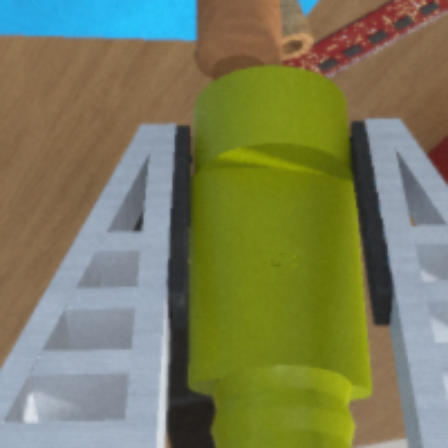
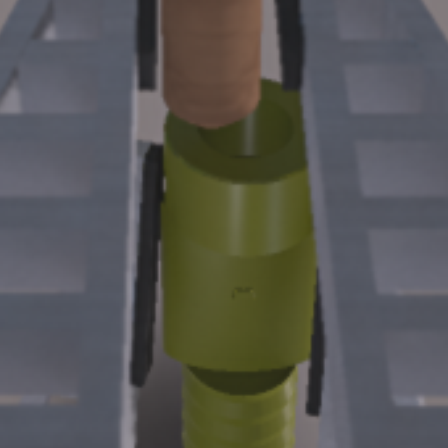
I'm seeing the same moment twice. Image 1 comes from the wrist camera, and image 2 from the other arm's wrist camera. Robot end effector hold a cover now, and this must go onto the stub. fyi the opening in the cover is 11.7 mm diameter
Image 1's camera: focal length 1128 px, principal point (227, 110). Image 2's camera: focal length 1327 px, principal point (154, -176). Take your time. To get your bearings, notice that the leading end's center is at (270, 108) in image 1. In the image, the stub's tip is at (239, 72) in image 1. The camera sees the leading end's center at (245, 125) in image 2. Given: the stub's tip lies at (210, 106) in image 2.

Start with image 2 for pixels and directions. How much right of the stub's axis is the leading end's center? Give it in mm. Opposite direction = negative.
4
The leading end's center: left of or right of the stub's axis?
right
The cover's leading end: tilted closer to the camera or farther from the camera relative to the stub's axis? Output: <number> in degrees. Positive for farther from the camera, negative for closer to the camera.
0
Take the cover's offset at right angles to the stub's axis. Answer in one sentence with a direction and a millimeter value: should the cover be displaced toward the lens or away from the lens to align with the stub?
It should be displaced 2 mm toward the lens.
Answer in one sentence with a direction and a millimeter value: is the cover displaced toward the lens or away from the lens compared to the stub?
It is displaced 2 mm away from the lens.
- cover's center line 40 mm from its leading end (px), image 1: (282, 409)
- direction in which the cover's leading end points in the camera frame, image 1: [-0.01, -0.84, 0.54]
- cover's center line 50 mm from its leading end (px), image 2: (238, 408)
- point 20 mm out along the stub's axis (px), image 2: (209, 232)
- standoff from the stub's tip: 4 mm
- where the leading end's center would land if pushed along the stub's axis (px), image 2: (246, 98)
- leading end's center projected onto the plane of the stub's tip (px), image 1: (269, 81)
